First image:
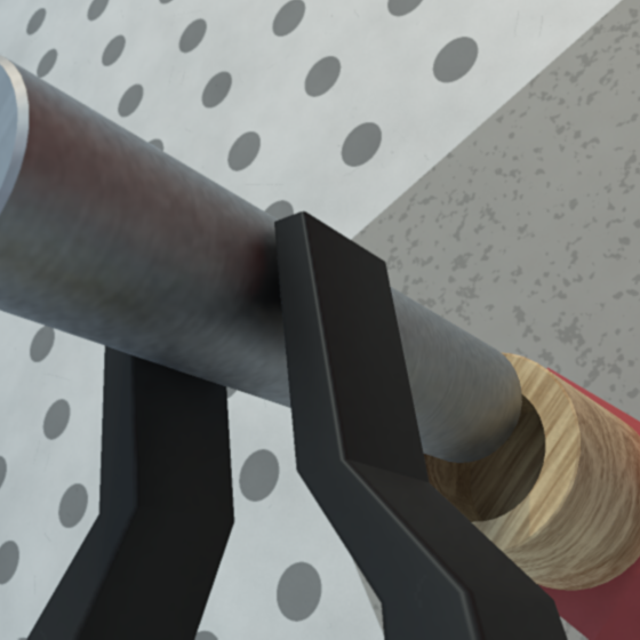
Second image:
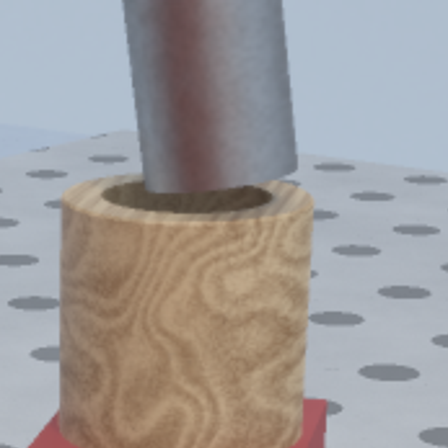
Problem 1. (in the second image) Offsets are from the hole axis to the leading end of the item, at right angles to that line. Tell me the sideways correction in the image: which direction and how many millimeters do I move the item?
Left, 4.9 mm
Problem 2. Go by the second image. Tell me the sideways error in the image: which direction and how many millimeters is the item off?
Right, 4.9 mm
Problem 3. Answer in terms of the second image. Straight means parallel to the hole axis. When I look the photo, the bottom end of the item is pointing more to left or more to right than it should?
right
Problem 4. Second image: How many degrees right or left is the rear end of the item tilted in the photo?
8° left.
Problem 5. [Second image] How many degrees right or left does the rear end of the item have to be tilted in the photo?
8° right.
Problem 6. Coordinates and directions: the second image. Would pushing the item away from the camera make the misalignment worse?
No
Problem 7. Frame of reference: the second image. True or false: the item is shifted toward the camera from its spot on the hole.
True
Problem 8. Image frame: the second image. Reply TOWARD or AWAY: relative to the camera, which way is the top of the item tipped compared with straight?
AWAY
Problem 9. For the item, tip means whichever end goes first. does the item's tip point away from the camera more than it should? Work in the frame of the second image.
no
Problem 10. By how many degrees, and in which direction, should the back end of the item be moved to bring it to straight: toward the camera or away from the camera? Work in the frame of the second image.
3°, toward the camera
